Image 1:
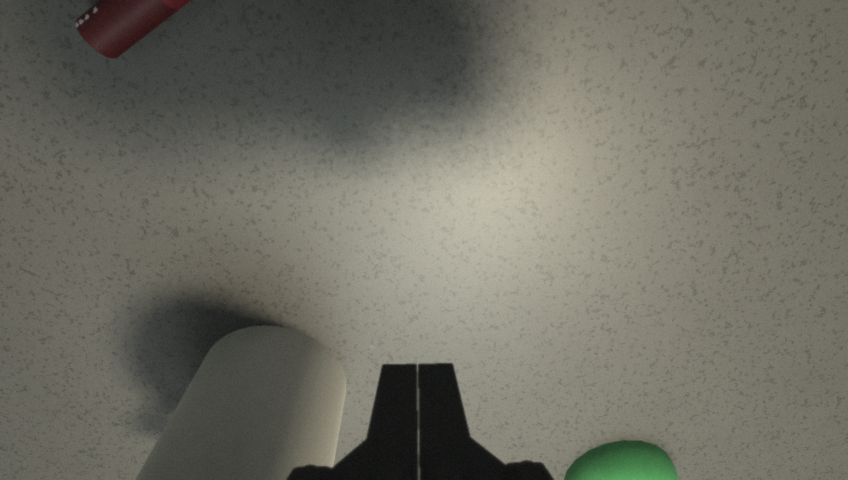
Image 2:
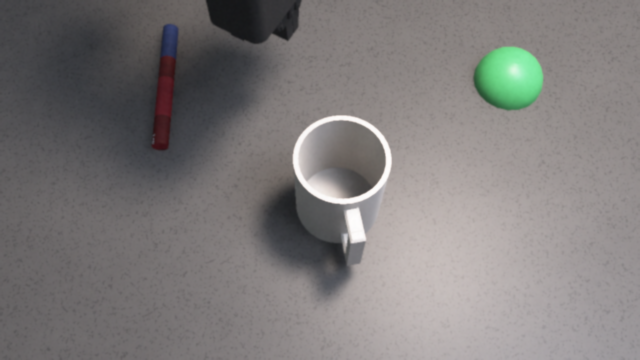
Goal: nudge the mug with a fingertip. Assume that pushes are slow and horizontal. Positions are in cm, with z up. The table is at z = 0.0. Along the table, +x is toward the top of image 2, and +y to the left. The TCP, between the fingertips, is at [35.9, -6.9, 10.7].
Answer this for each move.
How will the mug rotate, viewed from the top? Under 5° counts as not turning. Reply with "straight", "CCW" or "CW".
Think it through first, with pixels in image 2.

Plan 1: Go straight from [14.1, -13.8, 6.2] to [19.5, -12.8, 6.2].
Center of mass: [340, 192]
Path: [368, 293] to [353, 227]
Looking along the push, its line passes 0.1 cm right of the center of mass.
That leaves almost no lever to turn it.
Answer: straight
